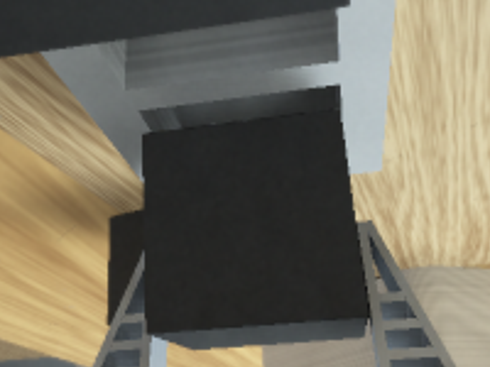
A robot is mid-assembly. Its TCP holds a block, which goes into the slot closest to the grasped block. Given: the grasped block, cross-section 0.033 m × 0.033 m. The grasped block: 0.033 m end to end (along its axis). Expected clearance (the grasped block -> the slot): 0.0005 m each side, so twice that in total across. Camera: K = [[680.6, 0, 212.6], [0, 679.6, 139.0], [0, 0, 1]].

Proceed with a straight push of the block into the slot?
No. Swing the block's back end 3 deg toward the viewer, pivoting on its leading end. Then slide it straight in.
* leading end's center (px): (252, 154)
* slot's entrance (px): (251, 140)
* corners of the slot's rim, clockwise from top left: (137, 110), (340, 84), (344, 164), (183, 182)
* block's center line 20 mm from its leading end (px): (261, 261)
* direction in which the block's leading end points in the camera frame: [-0.05, -0.93, 0.37]
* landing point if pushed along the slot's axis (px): (251, 140)
